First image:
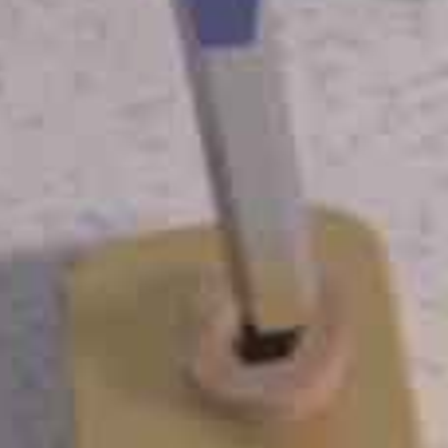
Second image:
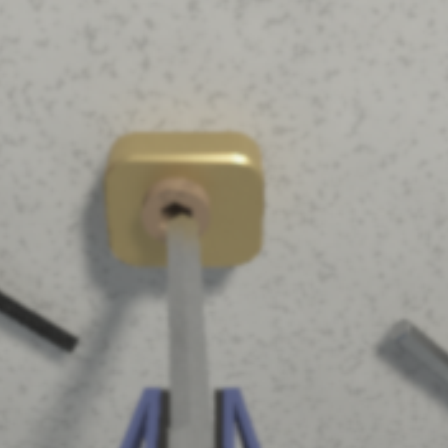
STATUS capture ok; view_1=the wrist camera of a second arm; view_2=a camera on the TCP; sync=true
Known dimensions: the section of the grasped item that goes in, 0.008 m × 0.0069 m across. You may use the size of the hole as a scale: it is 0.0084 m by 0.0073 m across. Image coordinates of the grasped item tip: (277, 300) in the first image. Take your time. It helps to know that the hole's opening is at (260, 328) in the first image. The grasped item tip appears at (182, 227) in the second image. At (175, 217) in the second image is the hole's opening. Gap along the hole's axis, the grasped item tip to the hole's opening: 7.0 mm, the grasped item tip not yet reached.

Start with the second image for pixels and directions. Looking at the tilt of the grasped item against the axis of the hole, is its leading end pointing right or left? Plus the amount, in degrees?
3° left
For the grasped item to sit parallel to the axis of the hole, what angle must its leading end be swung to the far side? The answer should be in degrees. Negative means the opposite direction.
0
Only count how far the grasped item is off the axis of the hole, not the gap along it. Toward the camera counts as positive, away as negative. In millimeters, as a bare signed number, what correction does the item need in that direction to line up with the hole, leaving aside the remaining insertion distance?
-2.3
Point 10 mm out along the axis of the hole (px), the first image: (249, 270)
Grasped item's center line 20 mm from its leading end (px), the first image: (256, 186)
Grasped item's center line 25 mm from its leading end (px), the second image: (185, 297)
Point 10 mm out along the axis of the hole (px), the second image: (174, 242)
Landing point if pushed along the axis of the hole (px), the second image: (183, 210)
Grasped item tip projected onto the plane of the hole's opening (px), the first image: (285, 340)
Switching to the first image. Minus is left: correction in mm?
-2.1 mm
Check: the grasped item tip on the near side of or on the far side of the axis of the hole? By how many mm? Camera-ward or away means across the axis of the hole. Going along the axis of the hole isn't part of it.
1.9 mm to the near side
